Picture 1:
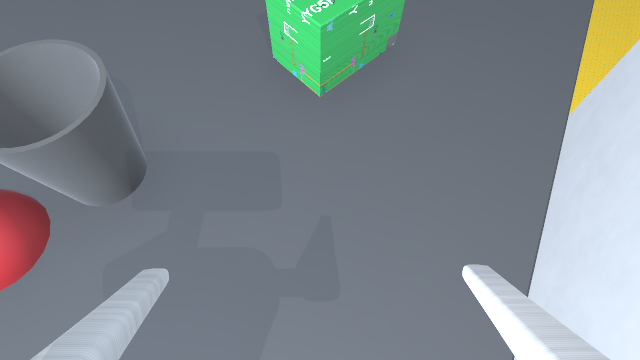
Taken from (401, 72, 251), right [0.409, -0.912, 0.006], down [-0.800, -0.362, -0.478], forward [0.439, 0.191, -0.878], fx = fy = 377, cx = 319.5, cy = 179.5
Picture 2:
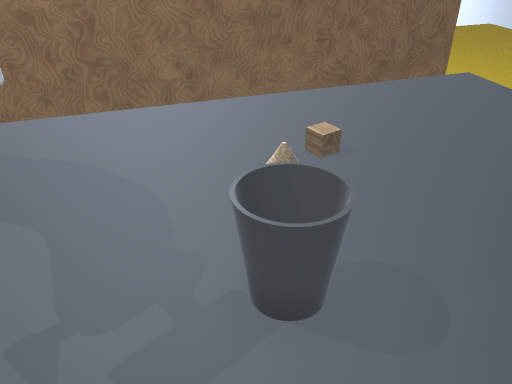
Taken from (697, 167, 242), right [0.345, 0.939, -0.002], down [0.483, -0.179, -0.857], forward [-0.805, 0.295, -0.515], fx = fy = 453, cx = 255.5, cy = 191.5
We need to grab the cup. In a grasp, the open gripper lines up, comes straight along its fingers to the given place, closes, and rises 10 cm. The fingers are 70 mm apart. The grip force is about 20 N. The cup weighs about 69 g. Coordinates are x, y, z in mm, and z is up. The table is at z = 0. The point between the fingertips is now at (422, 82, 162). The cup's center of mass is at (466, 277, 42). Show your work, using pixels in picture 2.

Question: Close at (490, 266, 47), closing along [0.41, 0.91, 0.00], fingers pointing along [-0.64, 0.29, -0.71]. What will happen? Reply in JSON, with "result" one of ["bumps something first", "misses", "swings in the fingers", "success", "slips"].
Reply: Open fingertips: (236, 265) and (343, 270)
Their height above the table: 47 mm
Way in: clear.
The fingers overlap it by 17 mm from their tips.
They meet a corner or a slope.
That's too steep for friction to hold.
Answer: {"result": "slips"}
